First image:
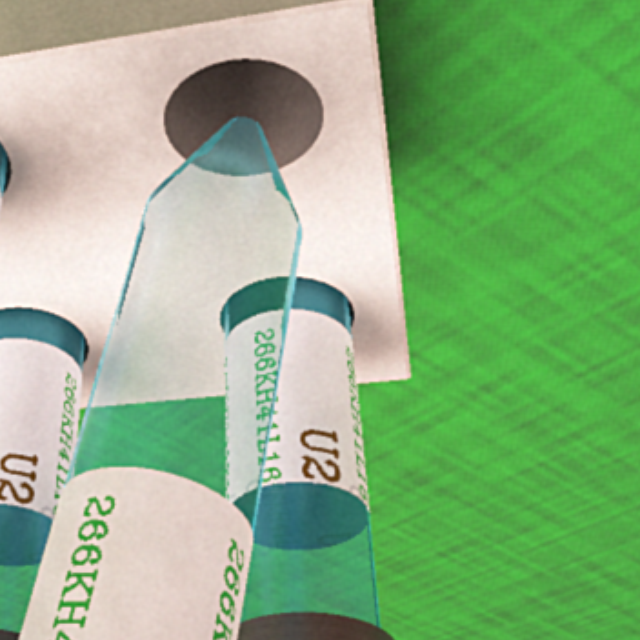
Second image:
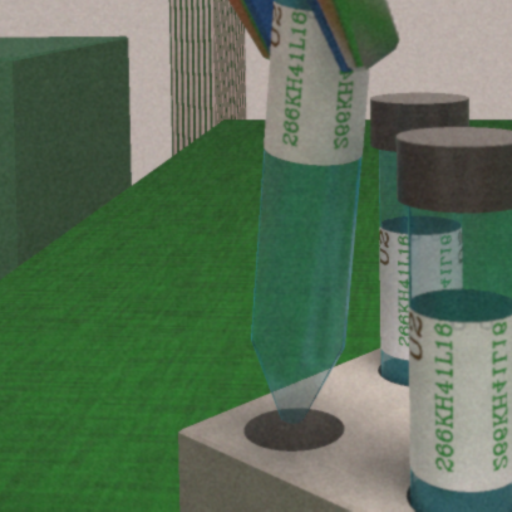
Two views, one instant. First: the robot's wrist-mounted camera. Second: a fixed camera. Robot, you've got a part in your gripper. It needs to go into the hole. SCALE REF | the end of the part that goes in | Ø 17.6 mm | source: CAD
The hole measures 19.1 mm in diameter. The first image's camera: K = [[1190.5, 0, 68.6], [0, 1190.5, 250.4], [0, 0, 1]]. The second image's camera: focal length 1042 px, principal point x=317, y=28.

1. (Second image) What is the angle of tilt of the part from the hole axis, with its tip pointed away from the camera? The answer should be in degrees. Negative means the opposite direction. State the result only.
9

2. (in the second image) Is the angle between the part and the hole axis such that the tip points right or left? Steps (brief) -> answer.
Tip at x=292, y=417
50 mm back along its center line: x=312, y=163
If it were straight, that would be at x=288, y=153
The difference has a component of 23.2 px right
At about 5.46 px/mm, that's 23.2 / 5.46 = 4.2 mm
Its tail end leans asin(4.2 / 50) = 5° that way, so its tip points left
Final answer: Left
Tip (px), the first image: x=243, y=131
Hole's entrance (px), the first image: x=242, y=120
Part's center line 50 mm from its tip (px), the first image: x=161, y=495
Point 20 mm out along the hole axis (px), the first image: x=246, y=245
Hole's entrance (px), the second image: x=294, y=428
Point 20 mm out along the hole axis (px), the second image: x=292, y=324
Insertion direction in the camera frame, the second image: [0.01, 1.00, 0.05]
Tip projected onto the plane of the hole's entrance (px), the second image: x=292, y=429
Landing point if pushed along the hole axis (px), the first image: x=243, y=117
